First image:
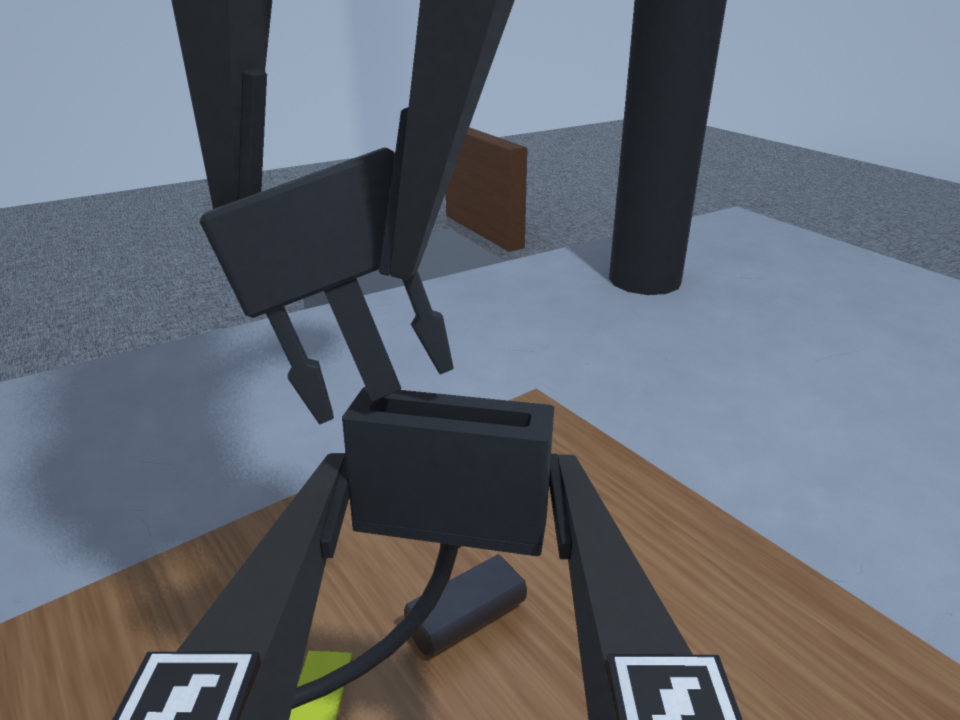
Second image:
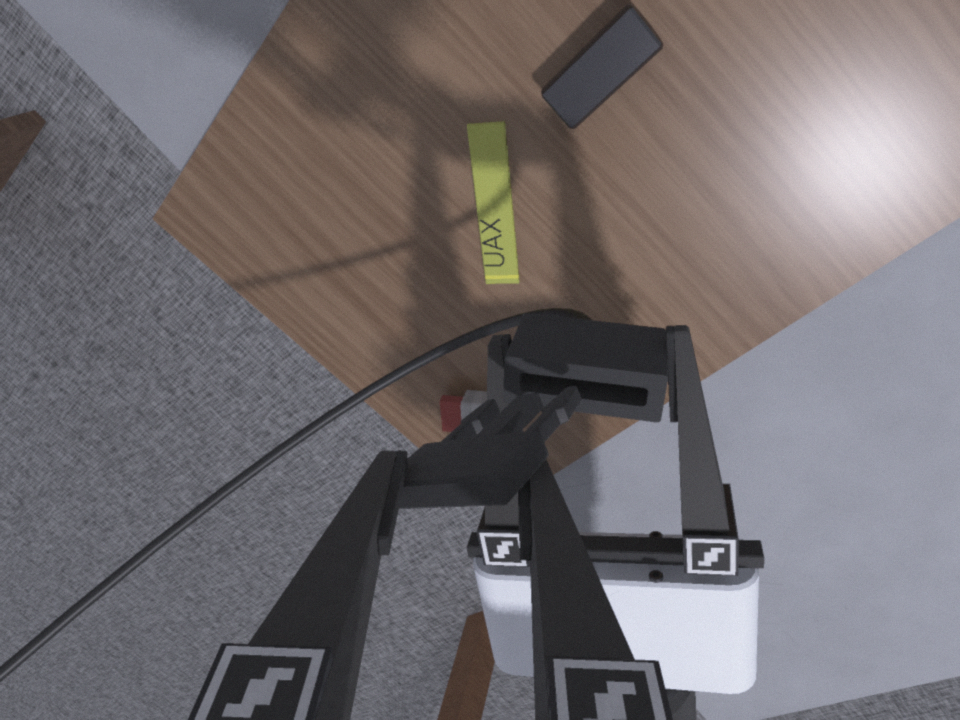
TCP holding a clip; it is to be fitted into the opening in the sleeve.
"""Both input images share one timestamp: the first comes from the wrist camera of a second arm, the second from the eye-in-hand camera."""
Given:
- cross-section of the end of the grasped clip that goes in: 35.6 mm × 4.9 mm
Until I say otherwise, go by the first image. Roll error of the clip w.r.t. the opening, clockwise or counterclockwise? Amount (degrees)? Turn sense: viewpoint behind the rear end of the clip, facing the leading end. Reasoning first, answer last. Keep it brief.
Across its leading end, its midline runs from [318, 420] to [452, 365]
Matched to the opening, that would run from [324, 405] to [452, 379]
So it's rolled about 27° counterclockwise
Answer: Counterclockwise, 27°

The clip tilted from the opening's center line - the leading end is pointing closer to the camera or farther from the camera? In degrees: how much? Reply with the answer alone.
Closer, 4°

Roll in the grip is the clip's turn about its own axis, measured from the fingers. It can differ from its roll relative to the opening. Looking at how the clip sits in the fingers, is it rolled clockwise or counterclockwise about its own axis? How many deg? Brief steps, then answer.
Across its leading end, its midline runs from [318, 420] to [452, 365]
Square in the fingers, that would run from [324, 405] to [452, 379]
So it's rolled about 27° counterclockwise
Answer: Counterclockwise, 27°

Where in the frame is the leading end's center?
[386, 392]

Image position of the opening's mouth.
[449, 411]

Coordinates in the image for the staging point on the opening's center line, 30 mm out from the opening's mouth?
[448, 287]

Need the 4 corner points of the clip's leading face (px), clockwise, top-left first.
[317, 416], [449, 362], [454, 368], [318, 425]

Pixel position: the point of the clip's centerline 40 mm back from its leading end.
[314, 223]

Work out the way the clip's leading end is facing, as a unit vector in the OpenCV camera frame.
[0.31, 0.87, 0.39]

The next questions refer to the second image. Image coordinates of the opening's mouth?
[582, 389]

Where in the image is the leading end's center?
[531, 400]

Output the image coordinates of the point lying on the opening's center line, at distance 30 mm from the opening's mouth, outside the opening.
[571, 448]

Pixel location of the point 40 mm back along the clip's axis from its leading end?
[456, 475]

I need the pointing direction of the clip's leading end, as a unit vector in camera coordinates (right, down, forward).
[0.52, -0.41, 0.75]

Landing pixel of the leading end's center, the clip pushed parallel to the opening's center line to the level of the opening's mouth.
[534, 392]

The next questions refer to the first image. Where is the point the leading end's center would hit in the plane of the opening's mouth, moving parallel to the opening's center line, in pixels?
[387, 412]
